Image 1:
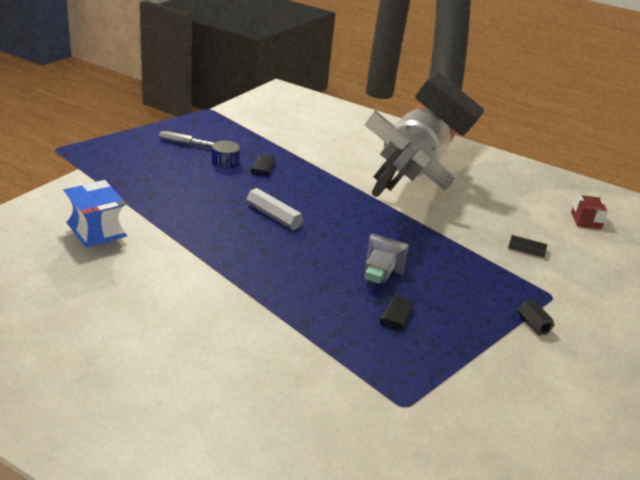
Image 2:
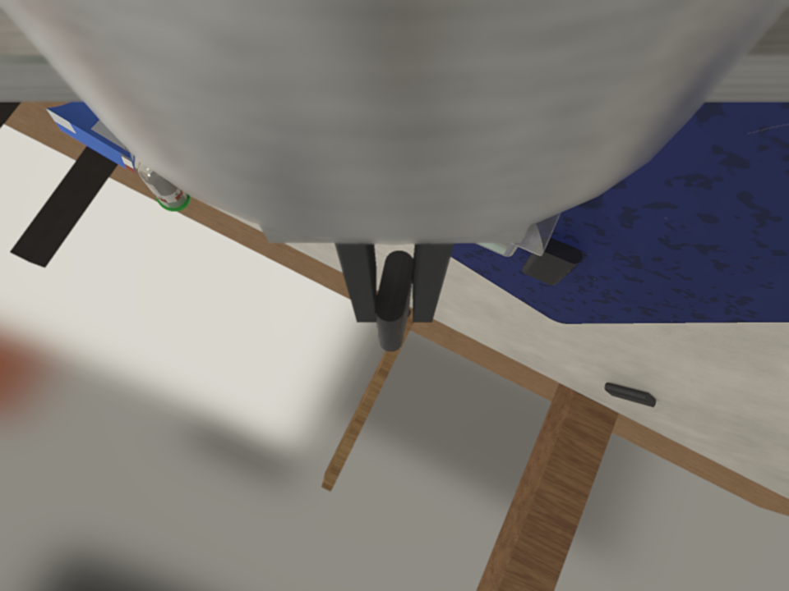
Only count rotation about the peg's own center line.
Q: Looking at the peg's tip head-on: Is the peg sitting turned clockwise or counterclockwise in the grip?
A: Counterclockwise
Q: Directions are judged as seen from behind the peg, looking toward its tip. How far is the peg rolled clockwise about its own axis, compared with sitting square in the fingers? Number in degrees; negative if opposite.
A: 11
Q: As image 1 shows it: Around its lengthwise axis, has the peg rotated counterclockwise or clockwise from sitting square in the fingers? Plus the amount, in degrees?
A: 11° counterclockwise
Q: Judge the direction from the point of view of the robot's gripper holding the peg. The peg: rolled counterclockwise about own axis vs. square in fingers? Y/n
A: No
